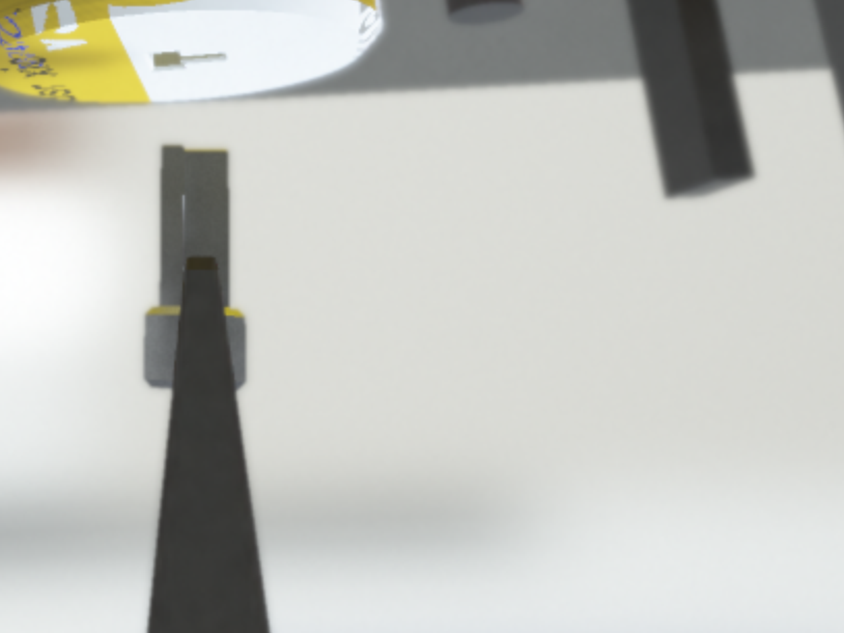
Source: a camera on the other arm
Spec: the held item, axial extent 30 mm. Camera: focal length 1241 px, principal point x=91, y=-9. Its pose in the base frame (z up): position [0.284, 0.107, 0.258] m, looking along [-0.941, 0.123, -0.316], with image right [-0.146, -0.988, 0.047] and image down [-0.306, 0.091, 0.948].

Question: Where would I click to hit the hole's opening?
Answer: x=186, y=59
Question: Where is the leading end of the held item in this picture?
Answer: x=195, y=149
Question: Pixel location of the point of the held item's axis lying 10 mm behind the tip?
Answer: x=195, y=226
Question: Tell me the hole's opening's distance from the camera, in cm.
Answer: 16.5 cm
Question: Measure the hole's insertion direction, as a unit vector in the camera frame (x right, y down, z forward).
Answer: [-0.05, -0.96, 0.29]
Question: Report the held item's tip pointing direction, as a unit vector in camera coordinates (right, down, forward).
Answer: [0.02, -0.96, 0.28]
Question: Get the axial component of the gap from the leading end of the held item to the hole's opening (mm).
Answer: 12
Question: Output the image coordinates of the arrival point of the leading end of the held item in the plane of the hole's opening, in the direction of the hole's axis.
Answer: x=188, y=63
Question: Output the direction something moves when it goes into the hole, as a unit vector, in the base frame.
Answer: [0.03, 0.00, -1.00]
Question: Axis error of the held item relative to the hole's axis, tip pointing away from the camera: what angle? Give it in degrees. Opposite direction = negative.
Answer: 0
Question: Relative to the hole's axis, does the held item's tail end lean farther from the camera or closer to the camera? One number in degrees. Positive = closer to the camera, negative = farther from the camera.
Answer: 0
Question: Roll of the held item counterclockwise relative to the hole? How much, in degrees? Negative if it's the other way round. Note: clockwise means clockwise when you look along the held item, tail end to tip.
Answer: -4
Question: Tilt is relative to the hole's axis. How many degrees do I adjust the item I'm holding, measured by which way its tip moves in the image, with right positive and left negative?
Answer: -4°
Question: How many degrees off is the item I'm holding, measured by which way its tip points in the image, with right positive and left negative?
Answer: 4°
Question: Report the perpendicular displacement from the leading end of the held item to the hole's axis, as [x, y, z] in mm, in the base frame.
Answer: [1.9, 0.1, 0.1]
